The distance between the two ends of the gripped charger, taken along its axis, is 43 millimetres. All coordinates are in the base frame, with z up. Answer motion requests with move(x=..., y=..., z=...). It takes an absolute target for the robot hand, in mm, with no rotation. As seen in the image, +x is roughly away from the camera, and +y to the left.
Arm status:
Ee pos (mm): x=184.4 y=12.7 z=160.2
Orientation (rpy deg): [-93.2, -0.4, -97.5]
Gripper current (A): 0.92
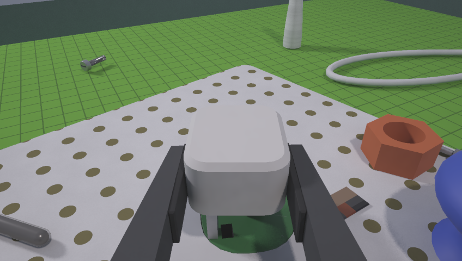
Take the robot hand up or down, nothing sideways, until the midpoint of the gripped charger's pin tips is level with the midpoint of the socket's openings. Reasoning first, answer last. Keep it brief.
Now at x=184.4 y=12.7 z=160.2
Move by x=0.0 y=0.0 z=-0.1
x: 184.4 + 0.0 = 184.4
y: 12.7 + 0.0 = 12.7
z: 160.2 - 0.1 = 160.1
Answer: move(x=184.4, y=12.7, z=160.1)
